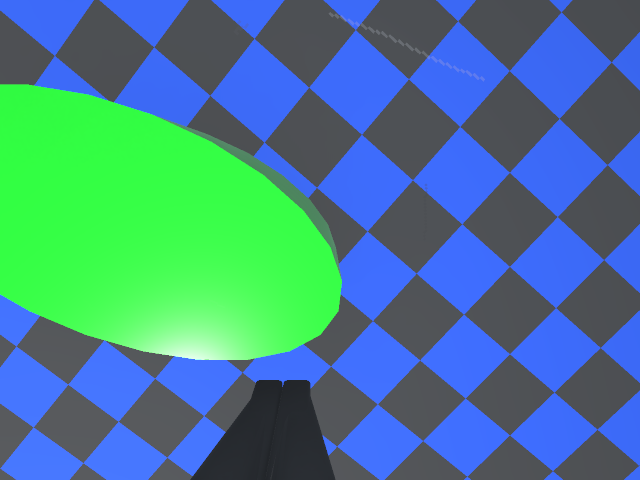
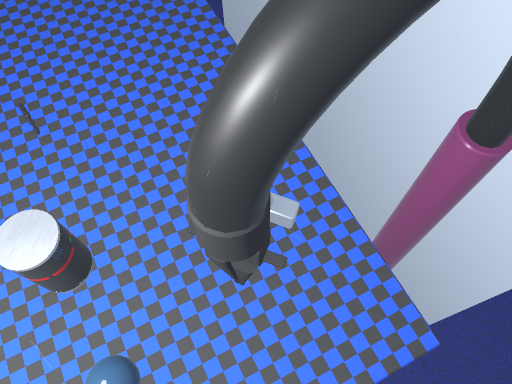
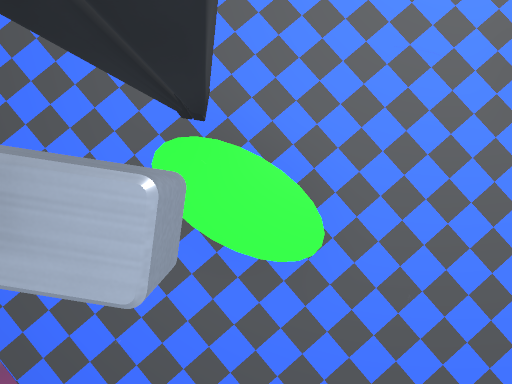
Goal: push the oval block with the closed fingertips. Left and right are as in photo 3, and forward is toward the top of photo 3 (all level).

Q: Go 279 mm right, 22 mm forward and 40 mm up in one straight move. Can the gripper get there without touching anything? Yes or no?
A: No
